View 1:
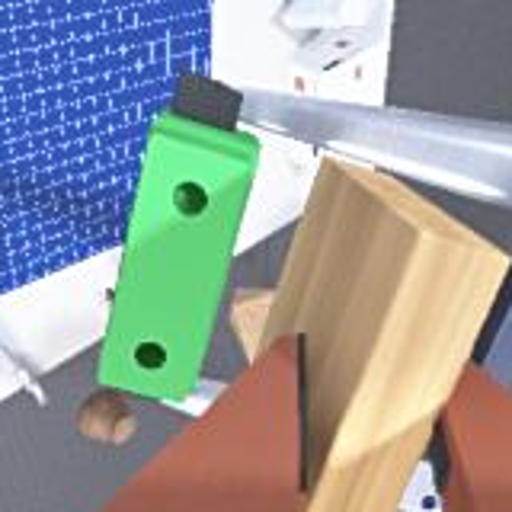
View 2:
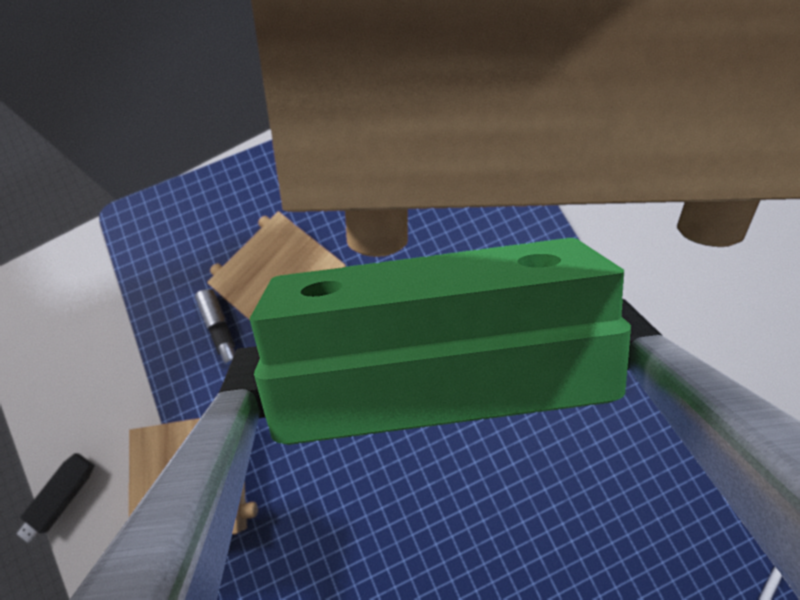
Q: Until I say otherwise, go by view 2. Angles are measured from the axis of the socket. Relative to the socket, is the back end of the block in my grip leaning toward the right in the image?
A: Yes
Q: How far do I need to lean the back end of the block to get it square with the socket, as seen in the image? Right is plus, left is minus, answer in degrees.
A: -7°
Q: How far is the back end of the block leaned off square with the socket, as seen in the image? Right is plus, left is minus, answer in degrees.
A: 7°
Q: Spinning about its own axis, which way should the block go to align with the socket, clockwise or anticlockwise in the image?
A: It should go anticlockwise.
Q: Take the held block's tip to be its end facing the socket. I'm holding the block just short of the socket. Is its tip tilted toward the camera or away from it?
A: Away from the camera.
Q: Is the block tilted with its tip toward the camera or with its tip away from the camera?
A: It's tilted 9° with its tip away from the camera.
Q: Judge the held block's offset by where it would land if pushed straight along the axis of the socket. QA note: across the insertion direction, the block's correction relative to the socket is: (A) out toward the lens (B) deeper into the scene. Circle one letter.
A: B
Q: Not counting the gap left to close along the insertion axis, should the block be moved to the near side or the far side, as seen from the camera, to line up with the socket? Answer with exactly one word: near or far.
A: far
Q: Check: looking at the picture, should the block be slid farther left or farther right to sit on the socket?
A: Farther left
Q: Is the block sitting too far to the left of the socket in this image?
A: No
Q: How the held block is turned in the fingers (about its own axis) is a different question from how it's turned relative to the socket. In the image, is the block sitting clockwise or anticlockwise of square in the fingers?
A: clockwise
